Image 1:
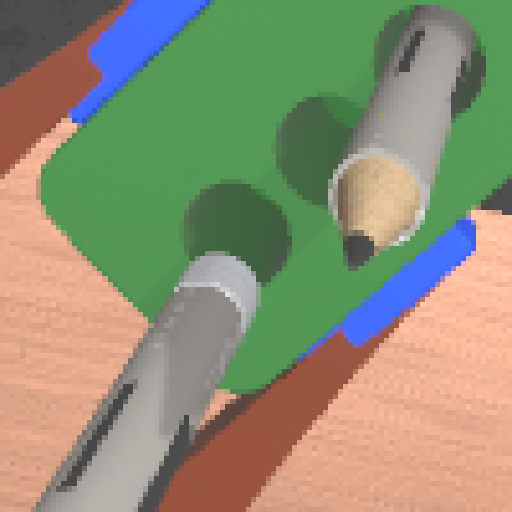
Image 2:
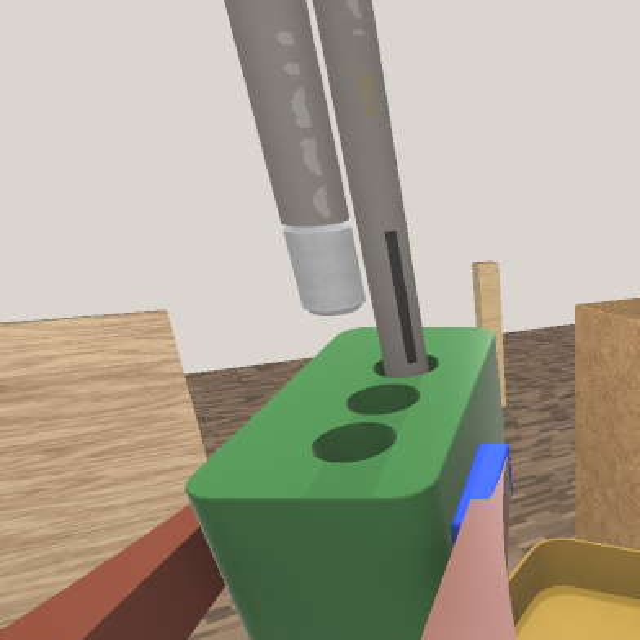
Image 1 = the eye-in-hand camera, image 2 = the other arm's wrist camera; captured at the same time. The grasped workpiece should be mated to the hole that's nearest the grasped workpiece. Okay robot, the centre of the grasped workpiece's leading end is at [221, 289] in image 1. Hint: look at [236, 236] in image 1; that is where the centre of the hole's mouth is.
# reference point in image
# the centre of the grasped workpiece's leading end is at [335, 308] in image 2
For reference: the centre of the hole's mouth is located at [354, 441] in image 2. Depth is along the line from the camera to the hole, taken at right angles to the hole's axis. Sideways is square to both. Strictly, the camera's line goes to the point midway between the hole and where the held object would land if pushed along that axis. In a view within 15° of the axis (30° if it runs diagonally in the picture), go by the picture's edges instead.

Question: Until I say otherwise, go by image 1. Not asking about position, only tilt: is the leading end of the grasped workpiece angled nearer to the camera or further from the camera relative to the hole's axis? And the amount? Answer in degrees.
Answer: 0°
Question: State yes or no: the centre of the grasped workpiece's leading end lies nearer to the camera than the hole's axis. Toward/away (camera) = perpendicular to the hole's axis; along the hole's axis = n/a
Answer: yes
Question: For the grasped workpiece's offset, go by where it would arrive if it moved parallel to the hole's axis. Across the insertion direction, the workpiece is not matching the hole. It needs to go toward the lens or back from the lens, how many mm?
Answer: Back from the lens, 1 mm.
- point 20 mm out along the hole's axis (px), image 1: [209, 281]
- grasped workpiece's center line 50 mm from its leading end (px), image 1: [136, 441]
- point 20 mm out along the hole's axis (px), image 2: [328, 332]
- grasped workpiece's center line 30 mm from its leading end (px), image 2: [285, 86]
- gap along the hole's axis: 23 mm
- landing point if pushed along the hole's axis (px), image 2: [365, 436]
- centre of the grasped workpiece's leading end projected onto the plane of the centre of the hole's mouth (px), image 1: [251, 236]
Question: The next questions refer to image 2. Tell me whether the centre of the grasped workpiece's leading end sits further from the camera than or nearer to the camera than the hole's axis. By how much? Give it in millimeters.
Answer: further, 1 mm
